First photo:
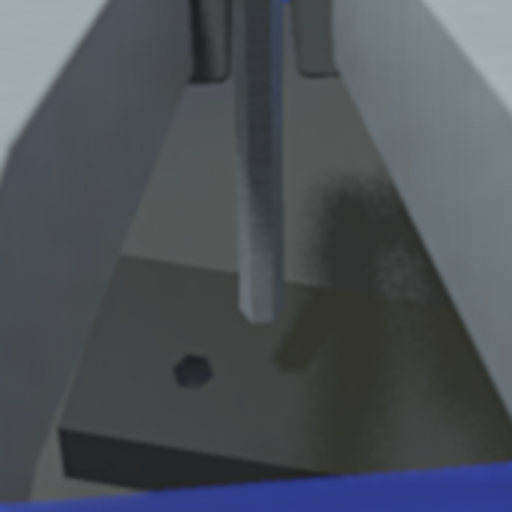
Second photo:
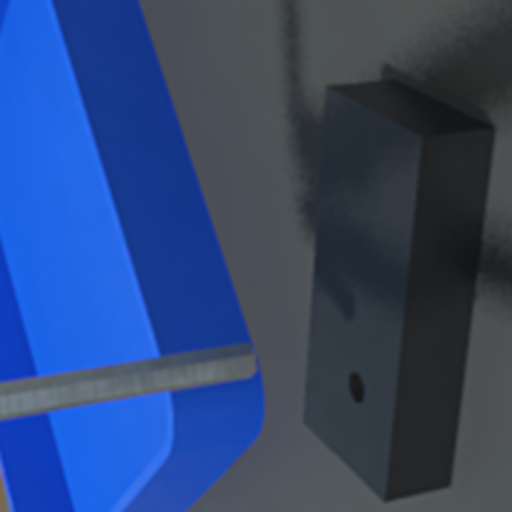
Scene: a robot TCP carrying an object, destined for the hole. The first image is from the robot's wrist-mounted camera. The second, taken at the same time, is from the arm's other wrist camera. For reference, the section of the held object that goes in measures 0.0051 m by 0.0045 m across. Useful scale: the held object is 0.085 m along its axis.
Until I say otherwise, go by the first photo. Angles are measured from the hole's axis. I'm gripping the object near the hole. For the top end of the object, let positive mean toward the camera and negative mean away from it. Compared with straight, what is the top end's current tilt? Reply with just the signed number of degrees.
-5

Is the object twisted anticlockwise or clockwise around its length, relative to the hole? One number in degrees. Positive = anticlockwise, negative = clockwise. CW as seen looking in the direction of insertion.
14

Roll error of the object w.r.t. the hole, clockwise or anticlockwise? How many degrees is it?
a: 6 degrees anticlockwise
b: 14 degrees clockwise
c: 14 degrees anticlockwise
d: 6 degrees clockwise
c

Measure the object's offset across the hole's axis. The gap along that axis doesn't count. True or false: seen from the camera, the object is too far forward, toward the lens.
True

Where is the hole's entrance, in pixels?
(193, 371)

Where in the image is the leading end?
(262, 308)

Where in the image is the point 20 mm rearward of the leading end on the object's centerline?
(260, 188)

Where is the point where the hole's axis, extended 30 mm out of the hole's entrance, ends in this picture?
(186, 225)

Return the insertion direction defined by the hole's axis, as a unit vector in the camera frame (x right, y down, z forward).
[-0.07, 0.76, 0.64]

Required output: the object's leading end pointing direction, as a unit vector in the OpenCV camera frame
[-0.05, 0.82, 0.57]

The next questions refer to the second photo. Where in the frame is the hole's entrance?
(356, 387)

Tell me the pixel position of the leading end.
(251, 359)

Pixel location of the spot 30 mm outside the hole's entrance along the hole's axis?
(174, 424)

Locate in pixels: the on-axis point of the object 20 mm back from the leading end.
(115, 382)

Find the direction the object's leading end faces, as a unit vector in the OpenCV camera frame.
[0.94, -0.15, 0.30]

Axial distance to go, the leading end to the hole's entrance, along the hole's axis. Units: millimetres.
19.1 mm

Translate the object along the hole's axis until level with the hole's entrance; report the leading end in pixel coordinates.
(368, 337)

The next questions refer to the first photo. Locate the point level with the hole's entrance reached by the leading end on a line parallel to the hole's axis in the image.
(261, 397)
